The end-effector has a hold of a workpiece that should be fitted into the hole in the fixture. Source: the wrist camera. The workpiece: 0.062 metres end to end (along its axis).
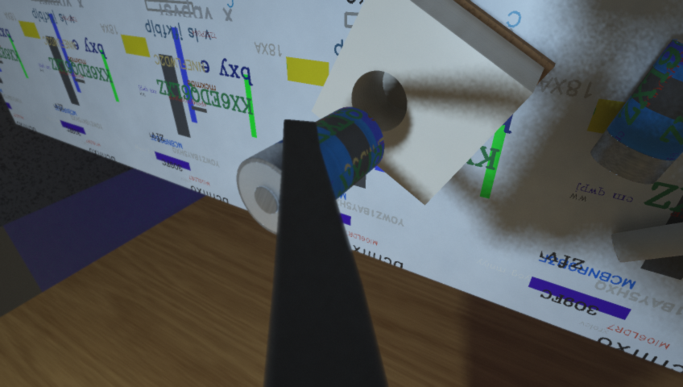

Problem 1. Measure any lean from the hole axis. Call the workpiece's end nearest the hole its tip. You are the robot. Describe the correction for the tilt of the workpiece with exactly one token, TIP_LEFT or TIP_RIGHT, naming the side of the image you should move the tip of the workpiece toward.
TIP_LEFT
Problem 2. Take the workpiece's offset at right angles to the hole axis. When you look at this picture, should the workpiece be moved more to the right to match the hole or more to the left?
left
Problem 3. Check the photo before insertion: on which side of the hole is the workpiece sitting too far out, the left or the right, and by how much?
The right, 3.7 mm
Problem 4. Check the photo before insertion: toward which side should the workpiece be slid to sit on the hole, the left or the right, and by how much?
The left, 3.7 mm
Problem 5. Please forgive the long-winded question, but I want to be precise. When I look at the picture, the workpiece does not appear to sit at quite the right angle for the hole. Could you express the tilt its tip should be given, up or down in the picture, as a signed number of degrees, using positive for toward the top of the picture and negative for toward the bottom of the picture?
-2°
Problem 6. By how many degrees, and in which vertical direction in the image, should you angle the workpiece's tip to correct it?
2° down
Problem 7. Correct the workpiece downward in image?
No
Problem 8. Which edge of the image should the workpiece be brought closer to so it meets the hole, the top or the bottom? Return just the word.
top
